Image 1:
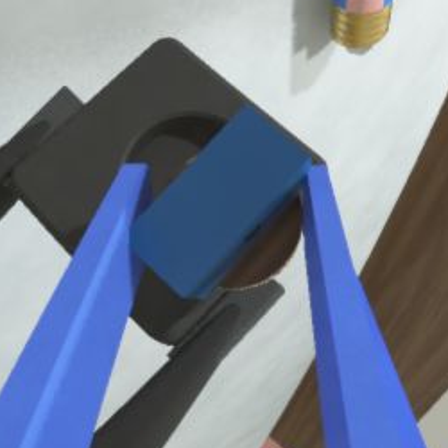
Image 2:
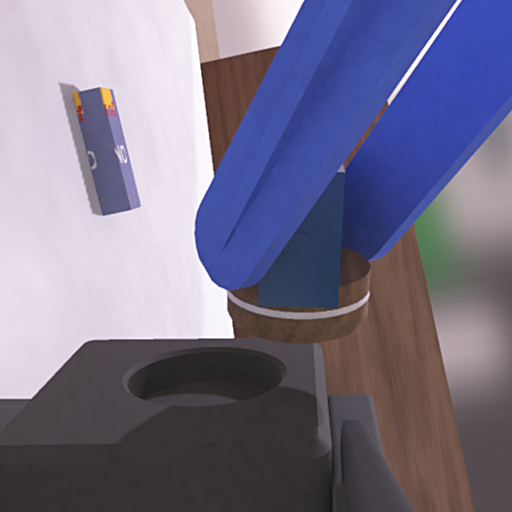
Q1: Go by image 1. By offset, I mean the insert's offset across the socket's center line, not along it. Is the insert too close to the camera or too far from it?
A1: Too close

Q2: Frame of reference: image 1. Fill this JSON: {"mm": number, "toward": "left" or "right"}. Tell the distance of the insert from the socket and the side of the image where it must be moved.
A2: {"mm": 8.1, "toward": "left"}

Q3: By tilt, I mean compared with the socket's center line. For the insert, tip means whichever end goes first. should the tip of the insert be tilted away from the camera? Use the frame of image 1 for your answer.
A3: no

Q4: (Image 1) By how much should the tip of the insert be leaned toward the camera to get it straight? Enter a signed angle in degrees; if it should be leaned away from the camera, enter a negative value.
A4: 6°

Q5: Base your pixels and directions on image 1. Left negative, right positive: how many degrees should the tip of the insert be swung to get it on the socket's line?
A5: -5°
